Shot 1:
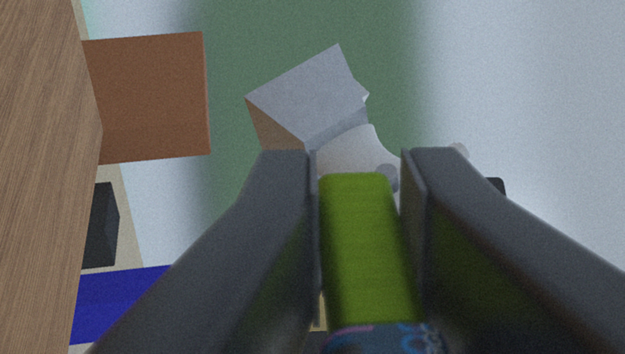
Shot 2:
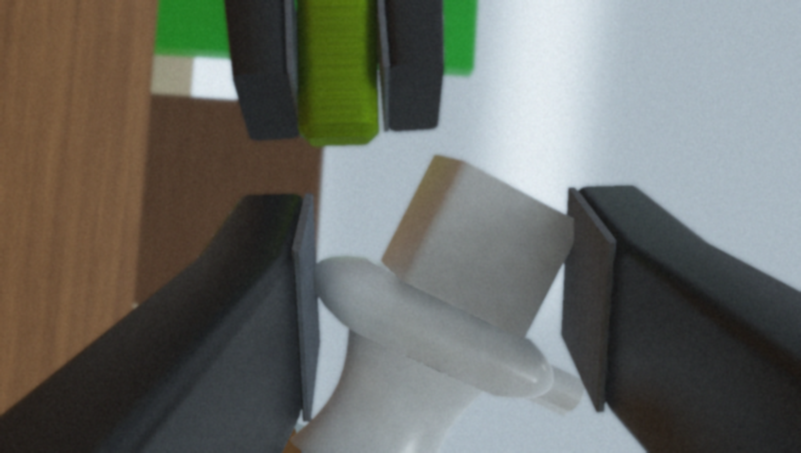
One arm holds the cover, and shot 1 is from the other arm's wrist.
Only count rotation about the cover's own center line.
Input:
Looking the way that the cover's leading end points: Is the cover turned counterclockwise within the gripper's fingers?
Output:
No
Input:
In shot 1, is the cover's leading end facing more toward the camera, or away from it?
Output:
Toward
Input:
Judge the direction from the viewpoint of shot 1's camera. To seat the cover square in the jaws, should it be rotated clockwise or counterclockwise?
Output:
Clockwise
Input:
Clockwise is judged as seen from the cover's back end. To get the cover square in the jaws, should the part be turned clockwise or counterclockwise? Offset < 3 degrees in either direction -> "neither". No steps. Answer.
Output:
Counterclockwise
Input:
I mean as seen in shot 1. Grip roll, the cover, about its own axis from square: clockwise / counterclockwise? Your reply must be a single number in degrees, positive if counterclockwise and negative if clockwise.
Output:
12.3
